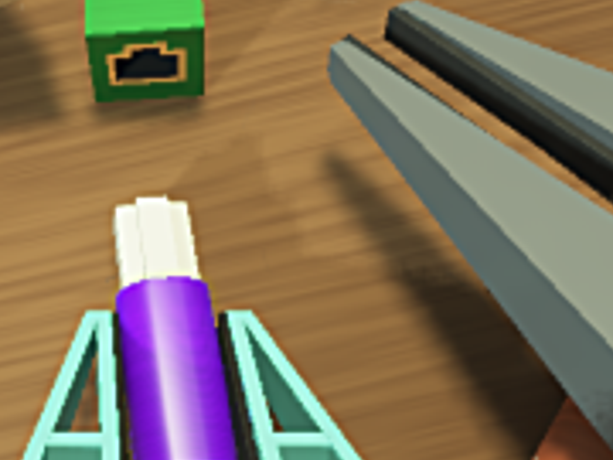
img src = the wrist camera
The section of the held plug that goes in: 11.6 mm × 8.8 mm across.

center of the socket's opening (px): (146, 67)
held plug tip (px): (149, 214)
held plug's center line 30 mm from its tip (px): (174, 388)
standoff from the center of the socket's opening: 30.4 mm
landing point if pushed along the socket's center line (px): (142, 71)

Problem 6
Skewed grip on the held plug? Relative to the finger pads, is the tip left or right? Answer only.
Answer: left

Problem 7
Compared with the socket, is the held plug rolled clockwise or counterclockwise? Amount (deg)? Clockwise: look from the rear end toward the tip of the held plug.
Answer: clockwise, 6°

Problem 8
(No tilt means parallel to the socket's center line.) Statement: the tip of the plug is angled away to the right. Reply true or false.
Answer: false

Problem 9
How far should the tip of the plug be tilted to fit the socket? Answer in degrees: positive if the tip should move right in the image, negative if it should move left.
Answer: +5°

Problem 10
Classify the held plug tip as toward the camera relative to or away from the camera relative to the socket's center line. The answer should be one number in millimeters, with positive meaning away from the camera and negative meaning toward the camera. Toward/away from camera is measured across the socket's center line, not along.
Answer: 1.1
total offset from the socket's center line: 1.4 mm
